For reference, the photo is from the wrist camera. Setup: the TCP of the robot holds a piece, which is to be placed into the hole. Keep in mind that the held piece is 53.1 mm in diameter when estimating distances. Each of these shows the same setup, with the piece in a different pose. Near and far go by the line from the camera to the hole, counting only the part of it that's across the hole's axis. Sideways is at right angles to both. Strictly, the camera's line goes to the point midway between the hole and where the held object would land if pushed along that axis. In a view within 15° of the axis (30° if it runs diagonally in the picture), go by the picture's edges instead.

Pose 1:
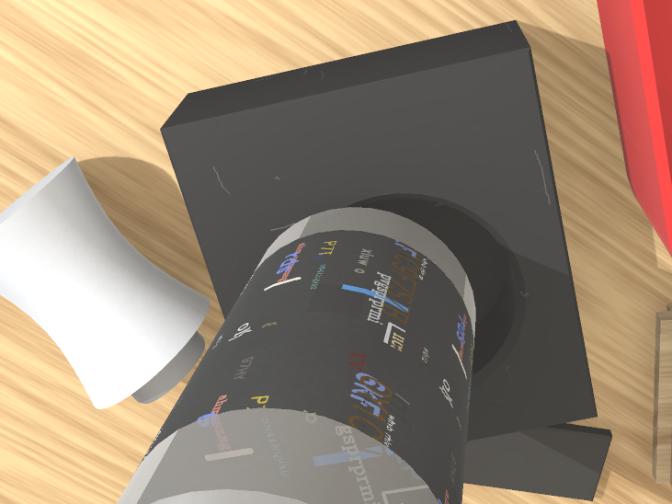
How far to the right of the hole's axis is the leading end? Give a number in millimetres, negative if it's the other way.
-9.7
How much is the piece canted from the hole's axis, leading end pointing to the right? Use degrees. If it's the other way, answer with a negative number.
+6.4
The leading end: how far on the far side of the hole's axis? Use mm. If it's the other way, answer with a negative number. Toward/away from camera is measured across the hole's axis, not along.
-0.5
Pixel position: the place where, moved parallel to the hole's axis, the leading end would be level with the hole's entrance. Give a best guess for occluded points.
(364, 302)
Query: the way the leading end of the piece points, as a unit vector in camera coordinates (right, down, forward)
[0.11, -0.34, 0.93]

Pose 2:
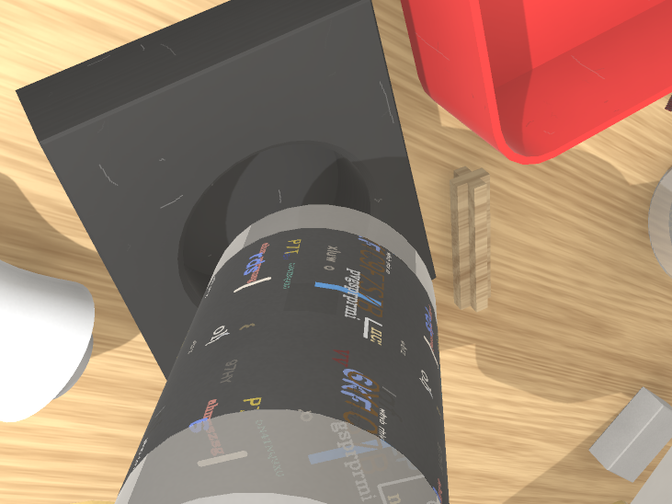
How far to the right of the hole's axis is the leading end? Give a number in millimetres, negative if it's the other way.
-2.3
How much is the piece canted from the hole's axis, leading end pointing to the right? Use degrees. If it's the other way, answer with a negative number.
+20.5
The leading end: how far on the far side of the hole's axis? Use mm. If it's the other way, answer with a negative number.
-4.8
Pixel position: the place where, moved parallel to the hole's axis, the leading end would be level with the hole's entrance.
(268, 232)
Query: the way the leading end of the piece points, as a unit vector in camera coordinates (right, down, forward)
[0.00, -0.35, 0.94]

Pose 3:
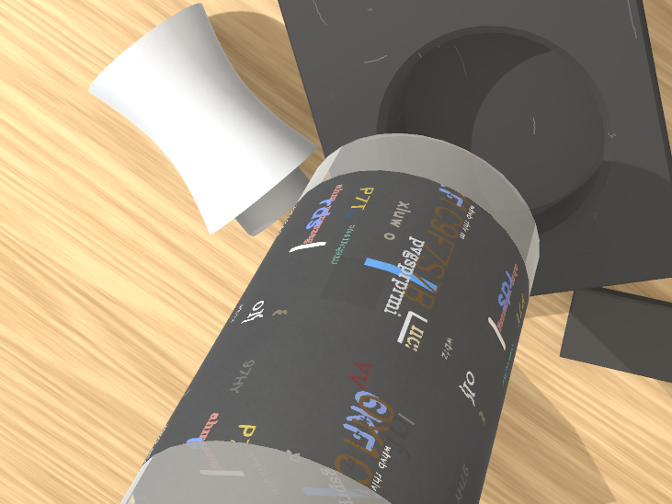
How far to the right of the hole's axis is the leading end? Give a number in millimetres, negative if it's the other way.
-5.8
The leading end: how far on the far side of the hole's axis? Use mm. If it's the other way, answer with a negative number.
+14.3
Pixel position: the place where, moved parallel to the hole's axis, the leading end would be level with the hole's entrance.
(446, 181)
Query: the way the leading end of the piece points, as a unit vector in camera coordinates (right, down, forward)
[0.27, -0.59, 0.76]

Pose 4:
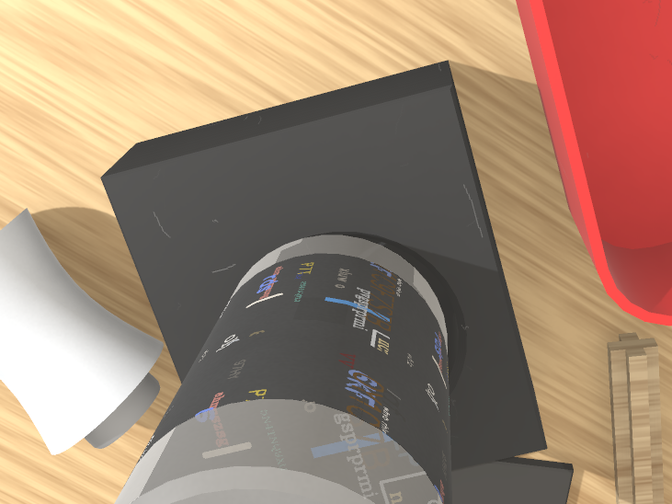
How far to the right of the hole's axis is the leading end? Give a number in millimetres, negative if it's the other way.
-2.9
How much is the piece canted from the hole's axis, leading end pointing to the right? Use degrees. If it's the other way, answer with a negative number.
+1.7
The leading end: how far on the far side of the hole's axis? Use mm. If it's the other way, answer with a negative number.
-2.6
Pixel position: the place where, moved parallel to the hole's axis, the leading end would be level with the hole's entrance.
(337, 331)
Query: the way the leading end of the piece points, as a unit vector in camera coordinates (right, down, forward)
[0.03, -0.25, 0.97]

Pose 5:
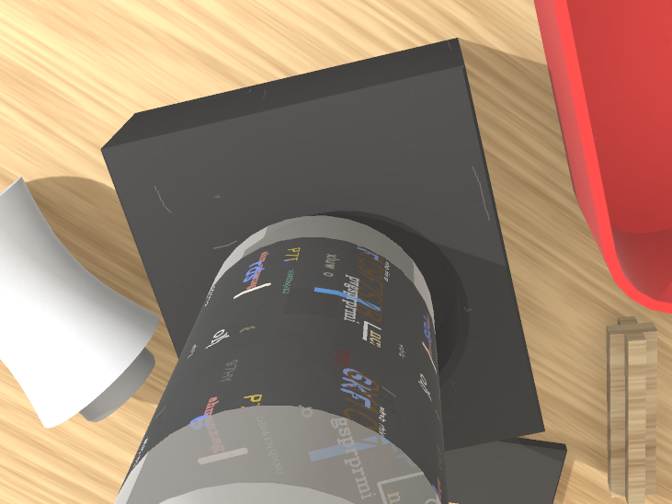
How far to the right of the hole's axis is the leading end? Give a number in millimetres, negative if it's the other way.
-6.5
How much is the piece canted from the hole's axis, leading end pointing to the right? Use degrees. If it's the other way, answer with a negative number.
0.0
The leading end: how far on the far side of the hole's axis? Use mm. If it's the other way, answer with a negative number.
-1.7
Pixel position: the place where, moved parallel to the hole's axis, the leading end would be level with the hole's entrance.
(322, 312)
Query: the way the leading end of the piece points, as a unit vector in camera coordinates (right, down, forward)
[-0.01, -0.31, 0.95]

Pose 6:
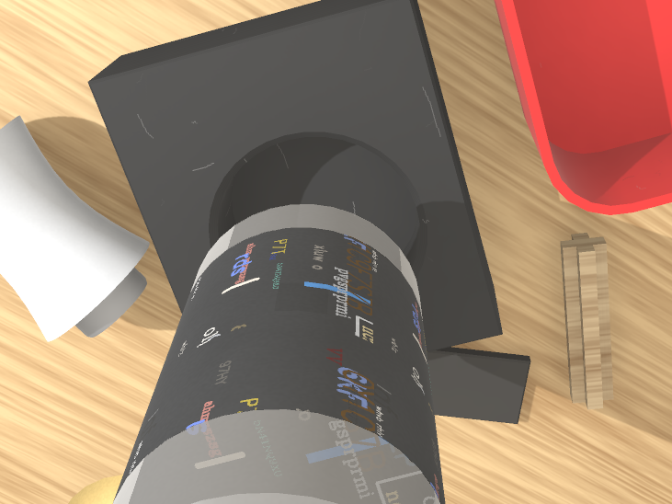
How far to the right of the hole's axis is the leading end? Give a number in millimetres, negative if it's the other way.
+1.0
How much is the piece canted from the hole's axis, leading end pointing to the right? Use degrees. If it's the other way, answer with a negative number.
-2.6
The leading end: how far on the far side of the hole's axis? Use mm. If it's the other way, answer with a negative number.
+3.9
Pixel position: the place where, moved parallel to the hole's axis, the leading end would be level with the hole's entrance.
(319, 249)
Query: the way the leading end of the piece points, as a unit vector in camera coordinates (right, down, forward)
[-0.04, -0.35, 0.93]

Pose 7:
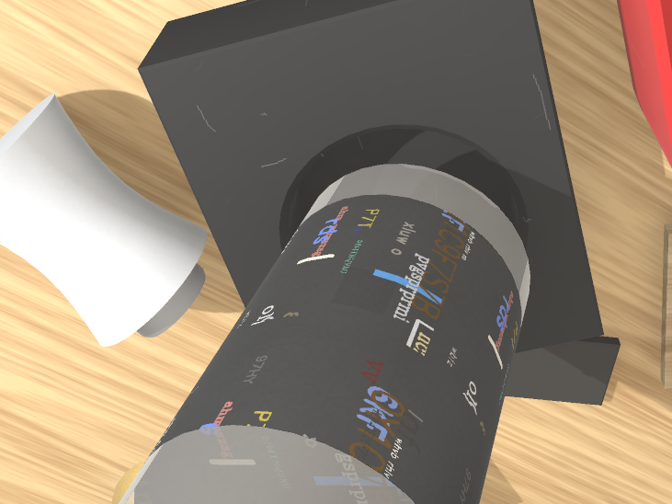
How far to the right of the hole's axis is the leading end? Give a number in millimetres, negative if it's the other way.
+2.6
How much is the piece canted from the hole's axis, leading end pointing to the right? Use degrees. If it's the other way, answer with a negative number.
+14.8
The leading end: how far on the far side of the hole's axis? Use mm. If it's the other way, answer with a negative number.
+2.2
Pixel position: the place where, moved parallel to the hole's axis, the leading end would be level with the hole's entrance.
(414, 243)
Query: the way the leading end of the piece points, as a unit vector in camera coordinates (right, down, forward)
[0.26, -0.49, 0.83]

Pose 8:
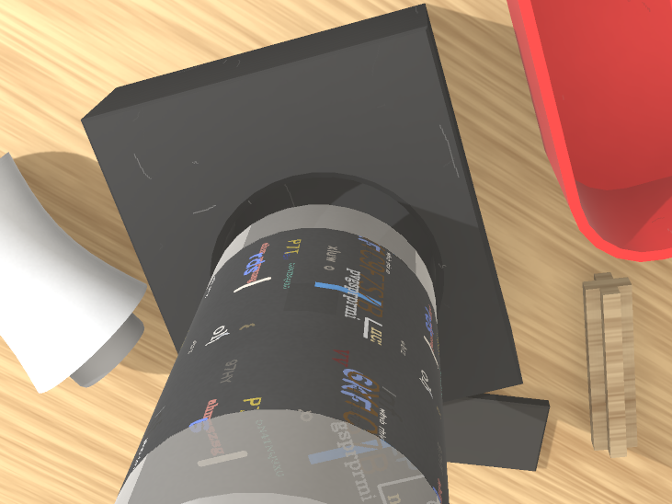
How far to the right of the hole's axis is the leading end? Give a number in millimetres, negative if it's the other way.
0.0
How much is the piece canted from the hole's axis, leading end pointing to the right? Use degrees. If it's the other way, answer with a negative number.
0.0
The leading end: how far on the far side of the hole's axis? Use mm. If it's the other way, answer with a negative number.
0.0
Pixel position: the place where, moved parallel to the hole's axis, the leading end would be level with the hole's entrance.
(327, 281)
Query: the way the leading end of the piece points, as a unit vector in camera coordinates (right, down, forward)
[0.00, -0.35, 0.94]
